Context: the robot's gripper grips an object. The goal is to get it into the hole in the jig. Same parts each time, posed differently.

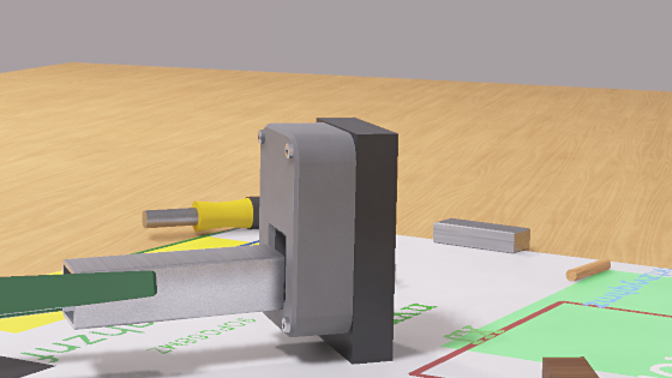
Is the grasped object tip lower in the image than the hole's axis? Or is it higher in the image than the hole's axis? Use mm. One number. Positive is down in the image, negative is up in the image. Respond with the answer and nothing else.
5
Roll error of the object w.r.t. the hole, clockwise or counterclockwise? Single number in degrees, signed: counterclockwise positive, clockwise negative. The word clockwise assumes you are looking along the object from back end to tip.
-2.8
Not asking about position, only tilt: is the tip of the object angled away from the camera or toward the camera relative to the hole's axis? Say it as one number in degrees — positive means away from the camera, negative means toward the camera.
3.5
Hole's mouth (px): (276, 262)

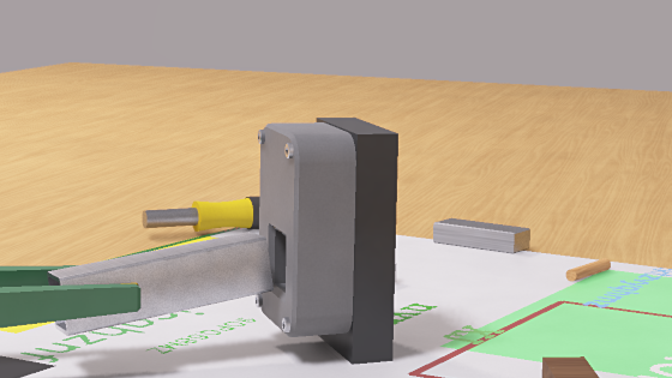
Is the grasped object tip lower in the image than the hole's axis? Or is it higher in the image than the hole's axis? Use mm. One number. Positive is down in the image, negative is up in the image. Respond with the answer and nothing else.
-1
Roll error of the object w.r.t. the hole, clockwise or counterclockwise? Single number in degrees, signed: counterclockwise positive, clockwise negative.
4.2
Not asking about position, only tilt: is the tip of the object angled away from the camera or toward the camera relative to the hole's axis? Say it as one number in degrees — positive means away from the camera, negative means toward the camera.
4.1
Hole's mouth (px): (276, 262)

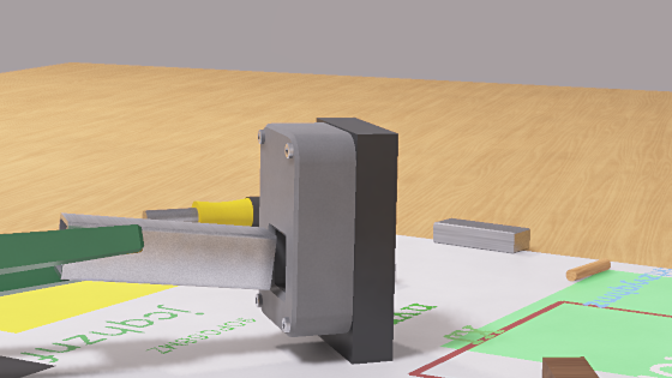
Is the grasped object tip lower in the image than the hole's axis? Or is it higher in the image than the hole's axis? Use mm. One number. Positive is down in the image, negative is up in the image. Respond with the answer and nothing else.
-2
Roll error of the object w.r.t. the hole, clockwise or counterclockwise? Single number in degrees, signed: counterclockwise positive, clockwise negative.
0.2
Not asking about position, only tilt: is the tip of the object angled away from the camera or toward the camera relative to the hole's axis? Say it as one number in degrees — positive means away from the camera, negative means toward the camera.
1.3
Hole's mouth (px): (276, 262)

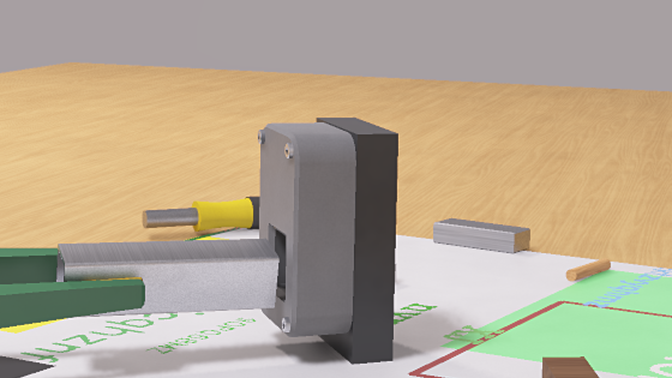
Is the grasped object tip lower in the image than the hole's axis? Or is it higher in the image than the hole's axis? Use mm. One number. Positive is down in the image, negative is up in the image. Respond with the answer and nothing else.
4
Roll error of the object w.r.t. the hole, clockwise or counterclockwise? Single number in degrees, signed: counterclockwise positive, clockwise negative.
-10.3
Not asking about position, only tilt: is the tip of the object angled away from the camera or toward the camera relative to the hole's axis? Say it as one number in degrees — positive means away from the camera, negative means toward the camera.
0.0
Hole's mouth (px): (276, 262)

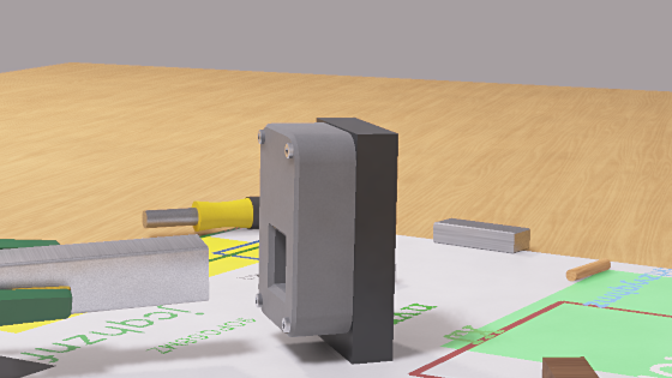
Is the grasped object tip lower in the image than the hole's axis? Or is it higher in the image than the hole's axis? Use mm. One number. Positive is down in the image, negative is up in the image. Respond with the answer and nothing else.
0
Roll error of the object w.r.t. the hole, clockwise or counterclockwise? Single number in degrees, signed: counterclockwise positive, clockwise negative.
-3.7
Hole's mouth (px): (276, 262)

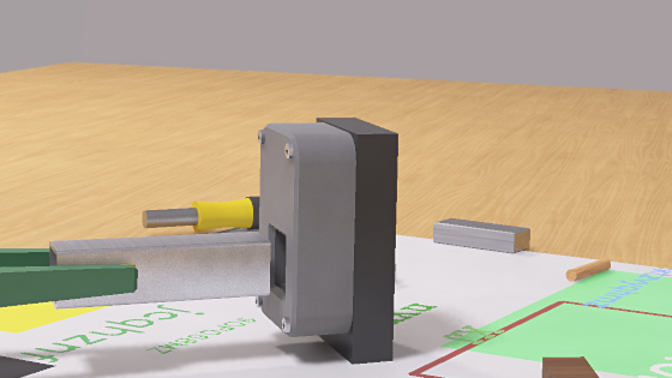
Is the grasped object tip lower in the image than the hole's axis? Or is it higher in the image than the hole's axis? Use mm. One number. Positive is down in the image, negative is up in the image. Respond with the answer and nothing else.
0
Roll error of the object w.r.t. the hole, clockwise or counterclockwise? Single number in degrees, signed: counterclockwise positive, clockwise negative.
0.0
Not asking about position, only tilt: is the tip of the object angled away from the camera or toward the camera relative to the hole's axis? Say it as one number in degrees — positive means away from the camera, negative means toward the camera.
0.0
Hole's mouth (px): (276, 262)

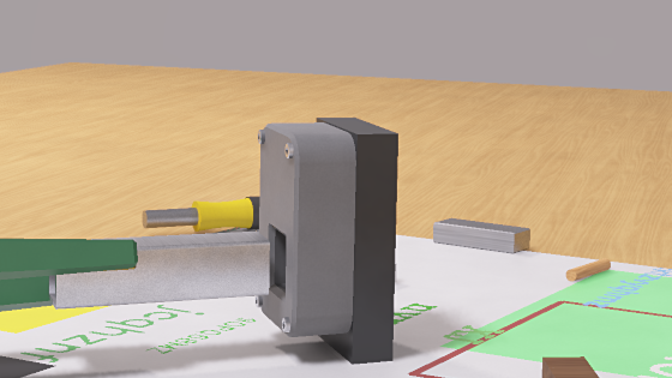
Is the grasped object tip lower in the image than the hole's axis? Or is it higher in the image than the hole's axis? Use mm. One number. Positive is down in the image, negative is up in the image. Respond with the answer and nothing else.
0
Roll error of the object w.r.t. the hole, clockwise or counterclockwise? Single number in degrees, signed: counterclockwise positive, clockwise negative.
0.0
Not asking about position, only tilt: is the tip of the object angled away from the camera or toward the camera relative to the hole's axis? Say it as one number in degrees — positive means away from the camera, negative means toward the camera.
0.1
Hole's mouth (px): (276, 262)

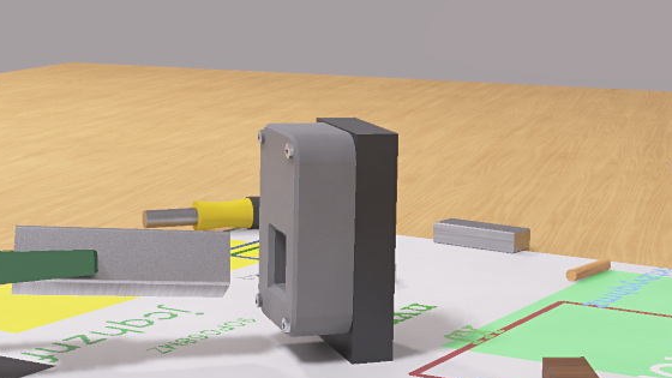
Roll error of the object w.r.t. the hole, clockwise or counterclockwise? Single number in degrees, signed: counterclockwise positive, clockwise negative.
26.6
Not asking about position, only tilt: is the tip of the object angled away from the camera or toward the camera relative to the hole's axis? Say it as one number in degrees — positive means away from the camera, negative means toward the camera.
-5.0
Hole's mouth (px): (276, 262)
